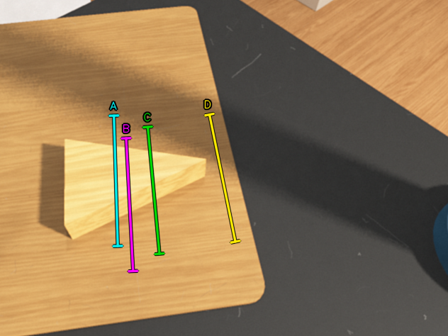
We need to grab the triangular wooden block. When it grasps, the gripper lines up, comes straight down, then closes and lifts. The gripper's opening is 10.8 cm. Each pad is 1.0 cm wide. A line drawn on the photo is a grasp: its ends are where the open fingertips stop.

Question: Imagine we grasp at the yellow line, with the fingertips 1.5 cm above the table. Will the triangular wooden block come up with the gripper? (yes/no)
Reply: no
